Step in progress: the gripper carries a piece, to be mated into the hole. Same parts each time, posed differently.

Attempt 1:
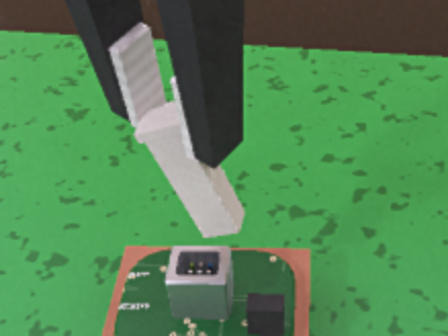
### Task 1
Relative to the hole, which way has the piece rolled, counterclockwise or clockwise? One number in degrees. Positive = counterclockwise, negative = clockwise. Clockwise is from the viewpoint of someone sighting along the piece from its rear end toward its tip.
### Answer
-8
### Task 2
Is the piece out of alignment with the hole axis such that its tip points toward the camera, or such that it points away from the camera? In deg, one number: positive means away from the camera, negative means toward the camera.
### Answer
-4
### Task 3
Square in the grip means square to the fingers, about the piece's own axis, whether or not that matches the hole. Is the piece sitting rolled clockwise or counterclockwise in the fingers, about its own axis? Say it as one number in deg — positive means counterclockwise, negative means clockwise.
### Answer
+29
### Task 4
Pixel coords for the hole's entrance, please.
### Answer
(198, 263)
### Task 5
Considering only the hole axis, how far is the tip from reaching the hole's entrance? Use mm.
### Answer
6.4 mm

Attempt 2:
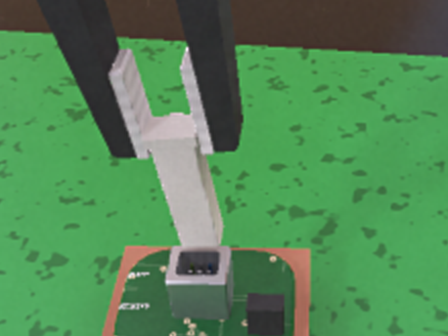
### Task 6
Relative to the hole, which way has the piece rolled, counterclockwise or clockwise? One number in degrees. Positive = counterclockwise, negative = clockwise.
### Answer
-2
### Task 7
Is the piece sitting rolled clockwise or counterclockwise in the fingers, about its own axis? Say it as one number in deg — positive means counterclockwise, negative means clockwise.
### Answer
0
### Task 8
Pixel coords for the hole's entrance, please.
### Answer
(198, 263)
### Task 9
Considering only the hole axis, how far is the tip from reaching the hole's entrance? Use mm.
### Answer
3.3 mm

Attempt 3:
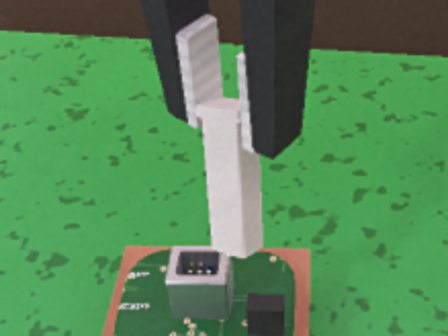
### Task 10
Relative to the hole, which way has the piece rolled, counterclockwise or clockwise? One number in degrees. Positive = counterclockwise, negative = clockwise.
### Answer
-34
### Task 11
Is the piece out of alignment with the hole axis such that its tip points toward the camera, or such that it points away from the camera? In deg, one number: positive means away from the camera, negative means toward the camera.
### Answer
-20
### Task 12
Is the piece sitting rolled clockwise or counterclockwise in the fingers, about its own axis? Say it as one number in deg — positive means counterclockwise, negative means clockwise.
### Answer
-2
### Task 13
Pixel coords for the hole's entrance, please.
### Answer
(198, 263)
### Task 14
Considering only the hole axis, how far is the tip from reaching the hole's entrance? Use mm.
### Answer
8.6 mm

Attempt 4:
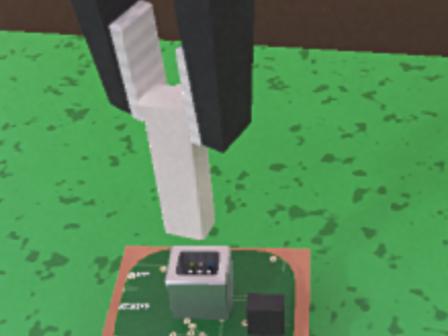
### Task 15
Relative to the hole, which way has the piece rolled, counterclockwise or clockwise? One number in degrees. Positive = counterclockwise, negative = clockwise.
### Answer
-15
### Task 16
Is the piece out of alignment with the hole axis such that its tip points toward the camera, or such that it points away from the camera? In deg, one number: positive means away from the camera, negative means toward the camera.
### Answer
-3
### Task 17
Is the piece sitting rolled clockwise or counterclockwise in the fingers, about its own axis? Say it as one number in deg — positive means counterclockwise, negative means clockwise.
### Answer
+14
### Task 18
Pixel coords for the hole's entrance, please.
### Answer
(198, 263)
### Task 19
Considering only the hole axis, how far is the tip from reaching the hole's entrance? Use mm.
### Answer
12.0 mm

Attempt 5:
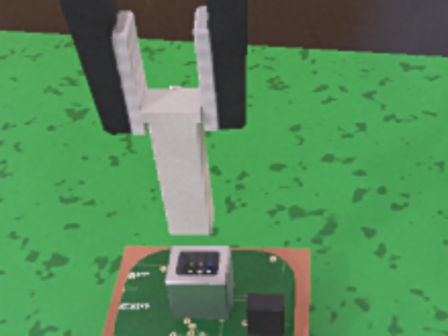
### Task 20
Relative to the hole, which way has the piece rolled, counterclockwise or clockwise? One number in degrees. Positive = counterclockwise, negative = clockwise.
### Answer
0
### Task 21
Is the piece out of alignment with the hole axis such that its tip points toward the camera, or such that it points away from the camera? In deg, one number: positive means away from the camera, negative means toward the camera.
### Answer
0
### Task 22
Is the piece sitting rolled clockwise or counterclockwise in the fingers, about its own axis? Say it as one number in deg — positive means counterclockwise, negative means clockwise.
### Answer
-4
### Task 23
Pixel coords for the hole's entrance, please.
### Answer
(198, 263)
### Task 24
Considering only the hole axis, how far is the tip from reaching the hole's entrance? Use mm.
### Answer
11.2 mm

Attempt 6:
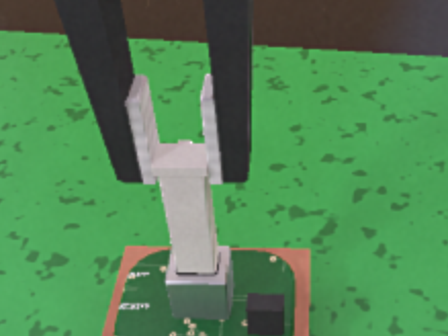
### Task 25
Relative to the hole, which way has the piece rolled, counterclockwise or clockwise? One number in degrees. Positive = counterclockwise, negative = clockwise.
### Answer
0
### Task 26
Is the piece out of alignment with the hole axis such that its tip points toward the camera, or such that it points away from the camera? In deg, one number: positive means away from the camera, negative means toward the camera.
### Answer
0
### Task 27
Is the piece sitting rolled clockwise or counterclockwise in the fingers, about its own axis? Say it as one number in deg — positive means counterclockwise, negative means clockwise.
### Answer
0
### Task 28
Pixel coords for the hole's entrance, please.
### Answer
(198, 263)
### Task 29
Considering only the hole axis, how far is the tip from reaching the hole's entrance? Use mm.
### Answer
0.1 mm
